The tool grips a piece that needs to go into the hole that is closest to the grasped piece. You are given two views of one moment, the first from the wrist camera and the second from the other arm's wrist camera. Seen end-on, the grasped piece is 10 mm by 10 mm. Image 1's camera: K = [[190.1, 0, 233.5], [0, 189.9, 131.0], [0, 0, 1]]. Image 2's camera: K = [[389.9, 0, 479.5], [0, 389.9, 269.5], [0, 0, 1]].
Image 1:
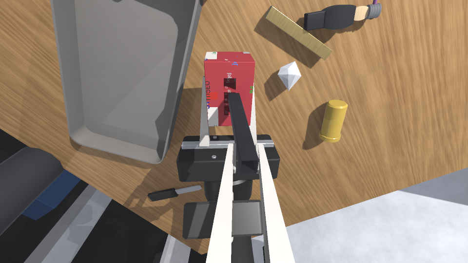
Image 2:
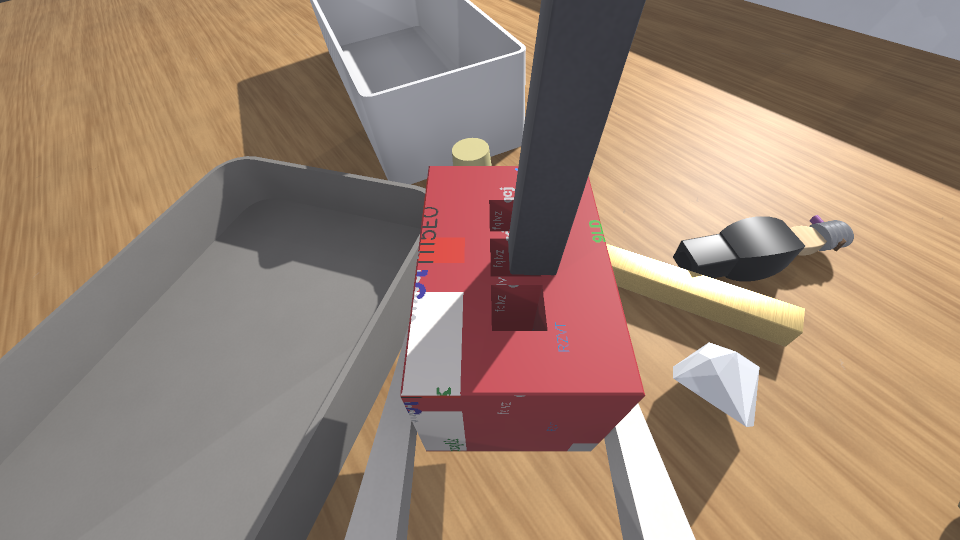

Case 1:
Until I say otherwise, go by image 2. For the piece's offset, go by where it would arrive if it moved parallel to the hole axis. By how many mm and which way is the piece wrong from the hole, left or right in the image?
3.7 mm right
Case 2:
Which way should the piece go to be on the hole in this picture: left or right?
left
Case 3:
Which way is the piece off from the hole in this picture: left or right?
right
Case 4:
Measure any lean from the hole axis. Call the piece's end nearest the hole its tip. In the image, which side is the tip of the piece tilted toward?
Left
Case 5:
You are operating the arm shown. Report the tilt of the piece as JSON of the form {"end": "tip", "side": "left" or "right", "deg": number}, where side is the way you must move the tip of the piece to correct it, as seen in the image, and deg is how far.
{"end": "tip", "side": "right", "deg": 2}
